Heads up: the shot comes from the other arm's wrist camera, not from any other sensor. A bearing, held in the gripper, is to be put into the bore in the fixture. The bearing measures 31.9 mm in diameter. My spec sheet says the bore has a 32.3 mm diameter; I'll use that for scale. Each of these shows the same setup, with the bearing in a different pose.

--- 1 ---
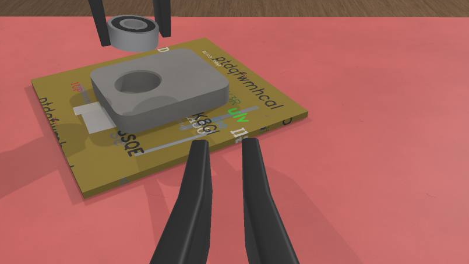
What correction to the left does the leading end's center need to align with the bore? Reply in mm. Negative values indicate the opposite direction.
1.4

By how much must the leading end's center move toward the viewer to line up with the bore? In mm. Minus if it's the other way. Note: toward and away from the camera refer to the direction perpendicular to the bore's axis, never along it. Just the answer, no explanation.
-5.3

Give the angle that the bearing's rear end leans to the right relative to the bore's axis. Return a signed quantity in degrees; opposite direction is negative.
9

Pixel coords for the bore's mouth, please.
x=137, y=81

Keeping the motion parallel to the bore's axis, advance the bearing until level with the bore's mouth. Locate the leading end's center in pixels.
x=139, y=84

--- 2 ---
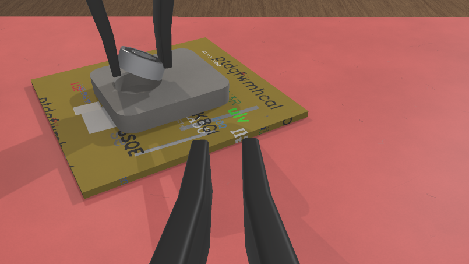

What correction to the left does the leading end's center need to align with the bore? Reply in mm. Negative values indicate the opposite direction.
2.2

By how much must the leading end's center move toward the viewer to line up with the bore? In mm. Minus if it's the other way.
-4.0

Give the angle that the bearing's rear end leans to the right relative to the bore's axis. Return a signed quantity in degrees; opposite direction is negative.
26

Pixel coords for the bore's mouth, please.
x=137, y=81

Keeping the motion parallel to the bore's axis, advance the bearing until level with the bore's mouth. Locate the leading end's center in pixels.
x=140, y=83
